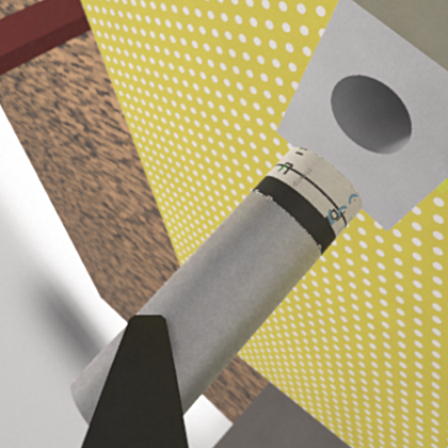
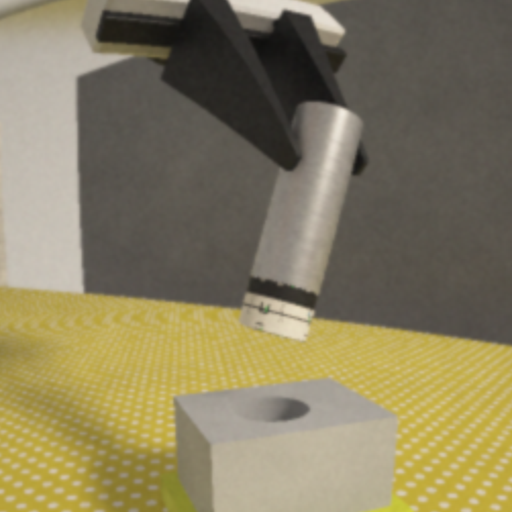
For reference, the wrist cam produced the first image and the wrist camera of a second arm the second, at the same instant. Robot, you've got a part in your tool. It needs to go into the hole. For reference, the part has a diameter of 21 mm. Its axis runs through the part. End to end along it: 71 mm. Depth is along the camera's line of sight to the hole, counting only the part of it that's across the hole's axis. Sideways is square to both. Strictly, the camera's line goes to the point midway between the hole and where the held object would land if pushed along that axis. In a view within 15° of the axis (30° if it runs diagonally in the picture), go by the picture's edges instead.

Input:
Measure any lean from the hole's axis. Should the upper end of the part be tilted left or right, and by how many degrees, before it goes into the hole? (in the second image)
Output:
Left, 16 degrees
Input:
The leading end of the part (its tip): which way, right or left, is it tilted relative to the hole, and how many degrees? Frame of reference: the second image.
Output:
Left, 16°
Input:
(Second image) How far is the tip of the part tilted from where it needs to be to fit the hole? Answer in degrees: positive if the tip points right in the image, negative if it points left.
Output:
-16°
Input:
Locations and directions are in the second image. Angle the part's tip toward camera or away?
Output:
away
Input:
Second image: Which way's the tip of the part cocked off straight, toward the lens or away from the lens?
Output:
Toward
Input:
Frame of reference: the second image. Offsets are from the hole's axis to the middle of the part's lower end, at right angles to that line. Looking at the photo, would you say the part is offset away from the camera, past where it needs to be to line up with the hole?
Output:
Yes
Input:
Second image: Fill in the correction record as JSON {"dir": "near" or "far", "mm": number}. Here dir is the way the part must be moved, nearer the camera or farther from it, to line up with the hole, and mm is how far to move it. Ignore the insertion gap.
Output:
{"dir": "near", "mm": 4.2}
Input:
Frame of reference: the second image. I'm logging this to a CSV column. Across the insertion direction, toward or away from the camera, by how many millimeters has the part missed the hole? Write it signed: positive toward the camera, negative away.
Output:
-4.2
